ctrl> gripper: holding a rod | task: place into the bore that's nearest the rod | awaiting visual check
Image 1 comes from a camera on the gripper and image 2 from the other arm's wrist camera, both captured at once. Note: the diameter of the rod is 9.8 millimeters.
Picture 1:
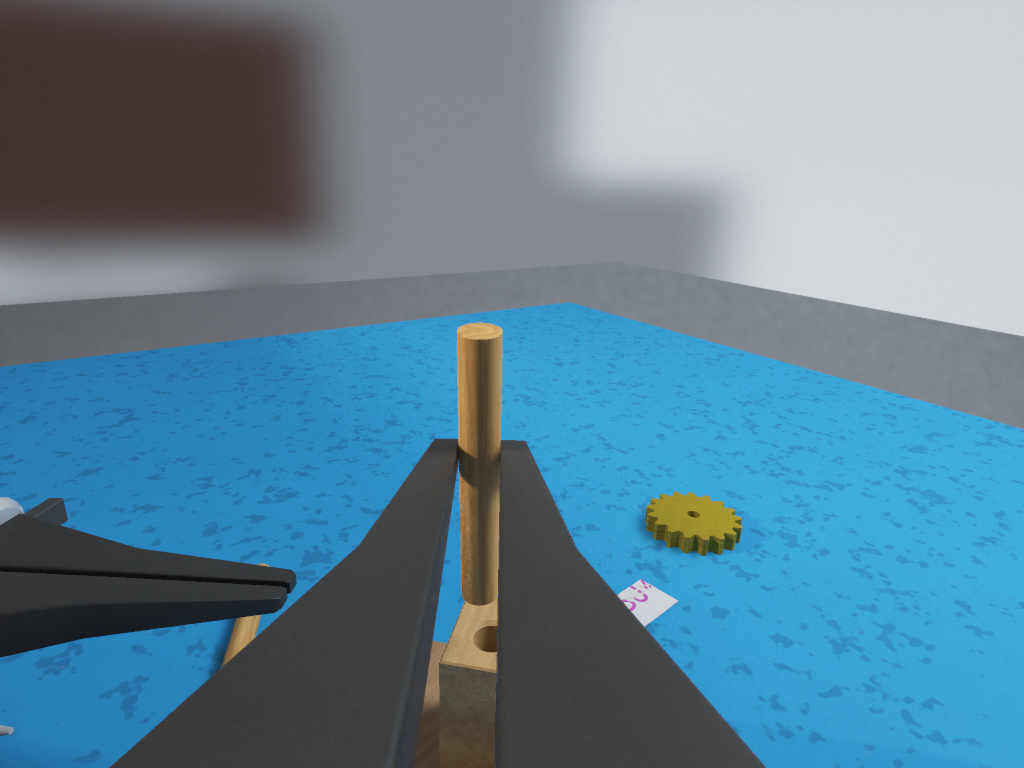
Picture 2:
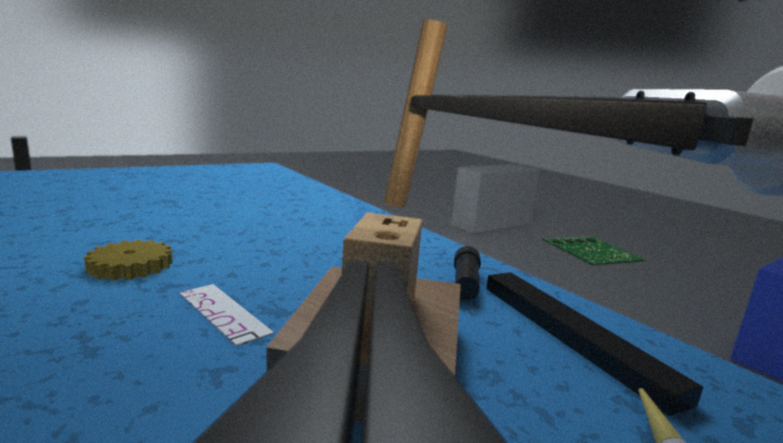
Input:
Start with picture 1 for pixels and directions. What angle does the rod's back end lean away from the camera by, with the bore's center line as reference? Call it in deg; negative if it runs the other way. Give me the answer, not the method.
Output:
-8

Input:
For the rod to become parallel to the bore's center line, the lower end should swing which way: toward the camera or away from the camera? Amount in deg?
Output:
toward, 8°

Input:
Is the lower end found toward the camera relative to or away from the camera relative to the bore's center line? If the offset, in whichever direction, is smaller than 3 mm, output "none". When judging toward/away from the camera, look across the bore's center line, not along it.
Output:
none

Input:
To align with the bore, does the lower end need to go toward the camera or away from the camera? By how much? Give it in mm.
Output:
away, 1.8 mm

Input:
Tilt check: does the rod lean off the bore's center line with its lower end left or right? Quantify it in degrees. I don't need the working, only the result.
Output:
right, 1°

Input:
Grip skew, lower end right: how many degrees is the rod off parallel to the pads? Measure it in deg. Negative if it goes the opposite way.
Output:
1
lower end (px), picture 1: (479, 591)
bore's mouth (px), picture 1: (492, 635)
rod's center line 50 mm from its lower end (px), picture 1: (479, 430)
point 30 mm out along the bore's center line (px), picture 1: (494, 542)
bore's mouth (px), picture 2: (387, 235)
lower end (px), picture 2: (394, 203)
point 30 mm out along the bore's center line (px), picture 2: (392, 169)
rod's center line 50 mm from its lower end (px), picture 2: (420, 86)
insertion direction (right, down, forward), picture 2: [-0.08, 0.96, 0.28]
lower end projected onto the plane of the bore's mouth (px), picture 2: (391, 238)
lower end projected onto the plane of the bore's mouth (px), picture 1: (478, 639)

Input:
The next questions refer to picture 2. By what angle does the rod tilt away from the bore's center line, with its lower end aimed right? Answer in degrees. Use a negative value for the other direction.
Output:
-8

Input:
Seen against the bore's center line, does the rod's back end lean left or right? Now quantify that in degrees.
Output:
right, 8°

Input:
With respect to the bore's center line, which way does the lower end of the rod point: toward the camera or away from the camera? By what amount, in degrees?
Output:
0°
